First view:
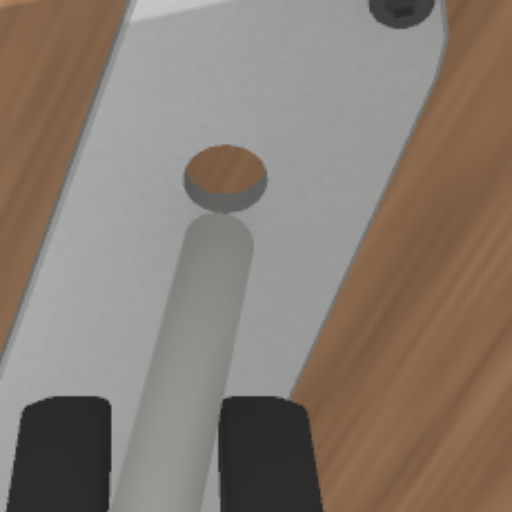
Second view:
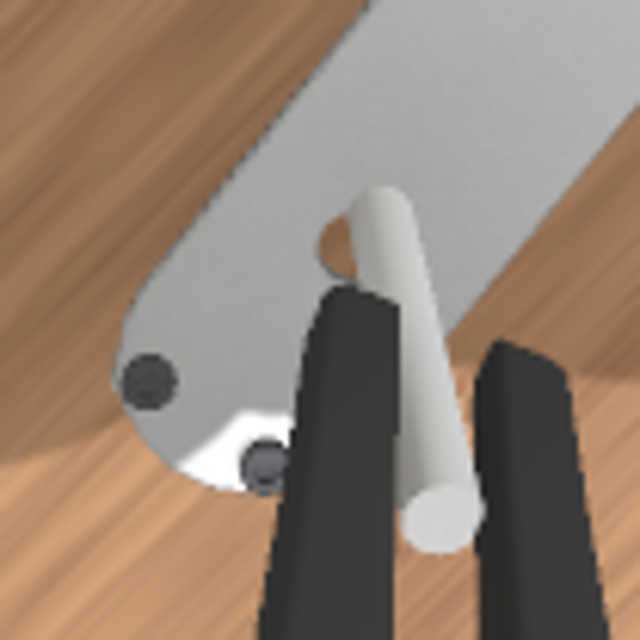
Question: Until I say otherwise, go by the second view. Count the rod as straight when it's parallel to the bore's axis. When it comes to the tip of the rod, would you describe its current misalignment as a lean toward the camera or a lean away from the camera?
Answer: Toward

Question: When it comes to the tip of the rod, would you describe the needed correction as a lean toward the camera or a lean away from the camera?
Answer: Away

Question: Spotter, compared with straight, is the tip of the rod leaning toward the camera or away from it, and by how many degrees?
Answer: Toward the camera, 12.4°

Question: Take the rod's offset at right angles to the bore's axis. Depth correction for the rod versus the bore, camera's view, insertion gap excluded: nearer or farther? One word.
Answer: farther

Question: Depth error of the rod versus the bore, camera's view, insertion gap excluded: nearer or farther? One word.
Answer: nearer

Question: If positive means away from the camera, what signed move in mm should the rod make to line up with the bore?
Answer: +3.5 mm

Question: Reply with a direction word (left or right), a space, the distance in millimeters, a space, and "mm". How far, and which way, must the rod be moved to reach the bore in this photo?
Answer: left 2.6 mm
